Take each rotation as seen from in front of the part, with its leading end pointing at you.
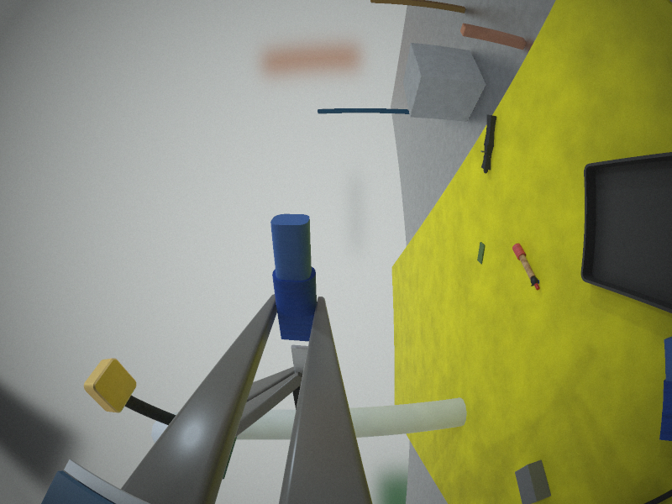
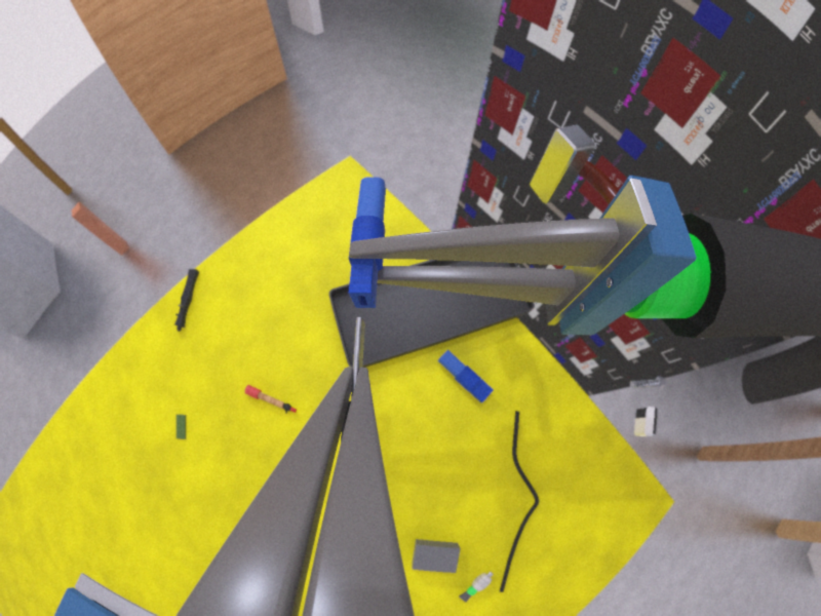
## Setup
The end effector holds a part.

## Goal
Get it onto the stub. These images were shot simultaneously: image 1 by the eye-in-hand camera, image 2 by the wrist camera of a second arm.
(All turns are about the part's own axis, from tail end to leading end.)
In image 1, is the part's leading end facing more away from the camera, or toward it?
away
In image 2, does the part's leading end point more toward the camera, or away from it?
toward
